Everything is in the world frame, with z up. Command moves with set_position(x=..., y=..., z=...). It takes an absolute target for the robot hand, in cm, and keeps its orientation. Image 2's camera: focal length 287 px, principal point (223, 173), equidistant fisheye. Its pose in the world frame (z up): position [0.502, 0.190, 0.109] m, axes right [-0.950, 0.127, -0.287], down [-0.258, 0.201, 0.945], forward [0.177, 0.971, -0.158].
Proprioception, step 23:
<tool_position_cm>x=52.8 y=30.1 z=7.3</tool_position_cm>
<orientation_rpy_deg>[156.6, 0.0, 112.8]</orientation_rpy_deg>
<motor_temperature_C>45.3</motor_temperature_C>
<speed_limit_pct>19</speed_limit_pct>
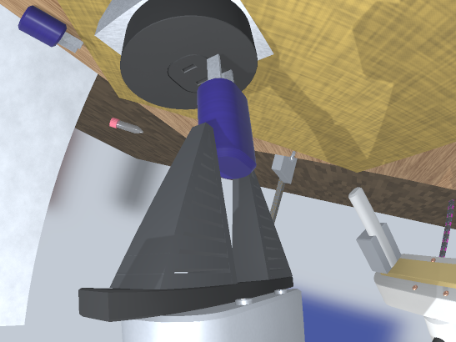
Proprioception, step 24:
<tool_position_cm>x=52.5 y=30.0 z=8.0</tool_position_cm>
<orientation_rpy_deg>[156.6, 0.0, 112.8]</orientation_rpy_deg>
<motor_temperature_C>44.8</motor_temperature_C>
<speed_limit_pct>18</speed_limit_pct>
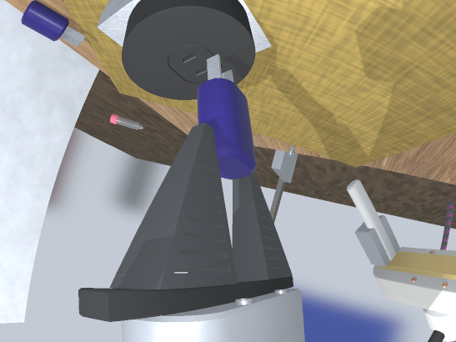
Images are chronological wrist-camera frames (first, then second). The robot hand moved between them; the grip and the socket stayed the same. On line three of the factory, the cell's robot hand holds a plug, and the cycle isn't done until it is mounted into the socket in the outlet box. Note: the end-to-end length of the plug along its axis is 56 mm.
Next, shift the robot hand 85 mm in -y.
set_position(x=52.5, y=21.5, z=8.0)

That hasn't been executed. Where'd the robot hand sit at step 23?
x=52.8 y=30.1 z=7.3
